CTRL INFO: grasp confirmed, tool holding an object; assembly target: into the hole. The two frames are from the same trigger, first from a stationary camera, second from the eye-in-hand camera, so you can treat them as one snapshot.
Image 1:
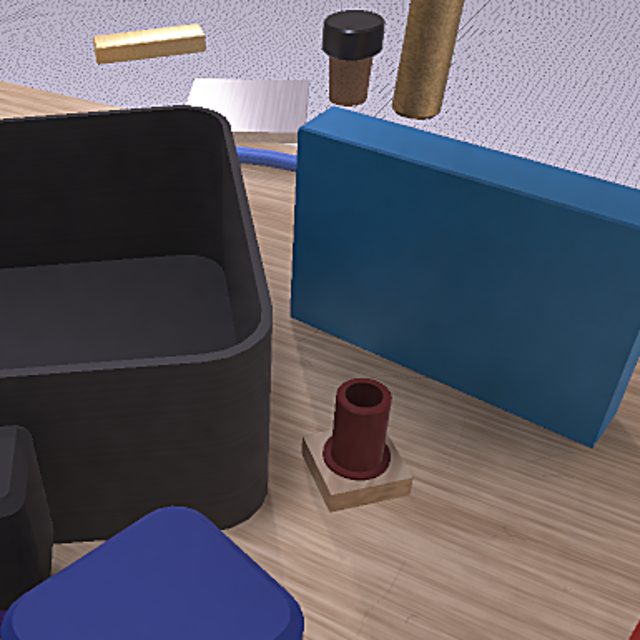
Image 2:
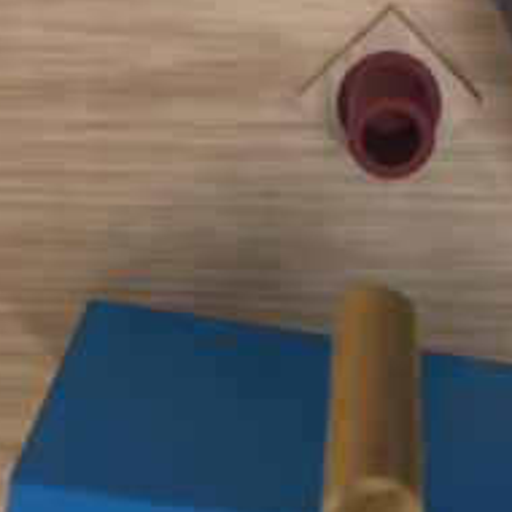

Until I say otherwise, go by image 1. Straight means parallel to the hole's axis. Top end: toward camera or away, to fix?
toward
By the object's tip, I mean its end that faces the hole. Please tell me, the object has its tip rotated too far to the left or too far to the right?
Too far to the left.
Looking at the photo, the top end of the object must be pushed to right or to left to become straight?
left
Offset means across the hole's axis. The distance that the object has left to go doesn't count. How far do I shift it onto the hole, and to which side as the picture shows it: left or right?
3 mm to the left
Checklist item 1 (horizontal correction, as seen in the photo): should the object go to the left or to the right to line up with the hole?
Left
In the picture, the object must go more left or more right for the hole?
More left
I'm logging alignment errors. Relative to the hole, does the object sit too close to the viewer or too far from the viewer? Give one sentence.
It sits too close to the viewer.
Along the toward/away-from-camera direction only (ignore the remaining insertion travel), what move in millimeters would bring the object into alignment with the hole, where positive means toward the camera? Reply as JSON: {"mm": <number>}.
{"mm": -2}
